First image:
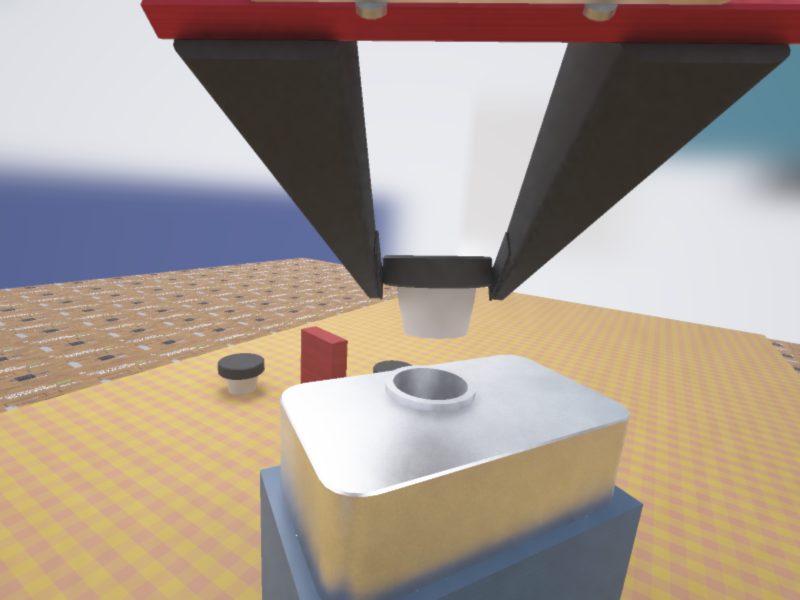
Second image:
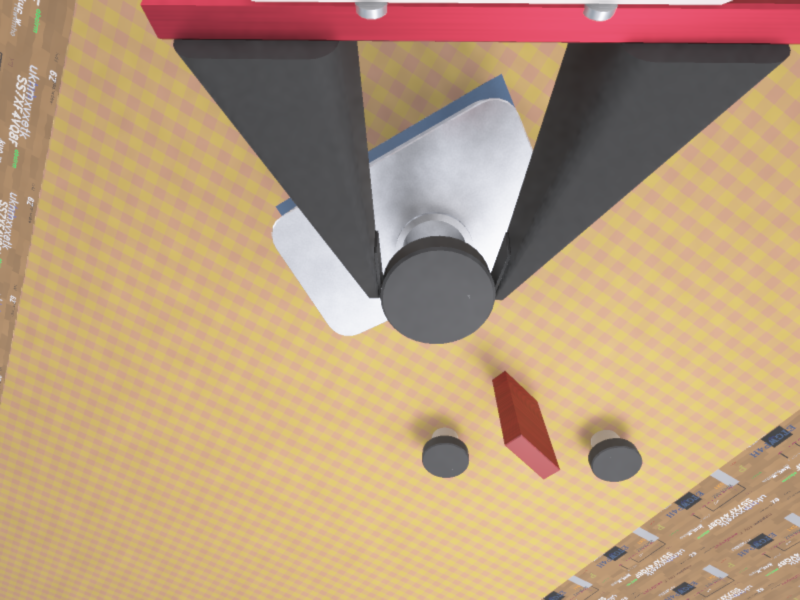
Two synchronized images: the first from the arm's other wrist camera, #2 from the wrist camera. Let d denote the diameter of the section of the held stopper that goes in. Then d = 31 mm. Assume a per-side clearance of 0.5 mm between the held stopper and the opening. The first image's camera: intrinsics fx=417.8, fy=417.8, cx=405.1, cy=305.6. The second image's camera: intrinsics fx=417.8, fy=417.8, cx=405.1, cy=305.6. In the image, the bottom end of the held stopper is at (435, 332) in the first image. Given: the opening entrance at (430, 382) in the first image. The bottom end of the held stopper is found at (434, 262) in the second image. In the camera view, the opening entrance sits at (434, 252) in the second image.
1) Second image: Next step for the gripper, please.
Swing the held stopper's back end 3 deg left and 8 deg towards the camera, pivoting on its leading end. Shift the held stopper 2.9 mm away from the camera. Then slide it straight in.
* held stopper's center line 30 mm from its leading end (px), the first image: (436, 258)
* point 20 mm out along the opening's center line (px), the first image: (434, 337)
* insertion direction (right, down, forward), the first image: [-0.07, 0.97, 0.24]
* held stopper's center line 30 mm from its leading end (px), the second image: (437, 299)
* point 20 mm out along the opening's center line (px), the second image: (433, 266)
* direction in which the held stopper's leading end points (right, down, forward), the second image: [0.01, -0.55, 0.84]
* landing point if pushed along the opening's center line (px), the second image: (434, 246)
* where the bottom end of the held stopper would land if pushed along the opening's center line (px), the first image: (430, 385)
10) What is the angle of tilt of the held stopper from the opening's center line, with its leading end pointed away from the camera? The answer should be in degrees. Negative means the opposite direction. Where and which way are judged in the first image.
-7
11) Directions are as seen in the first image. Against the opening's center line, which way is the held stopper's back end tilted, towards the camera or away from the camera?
away
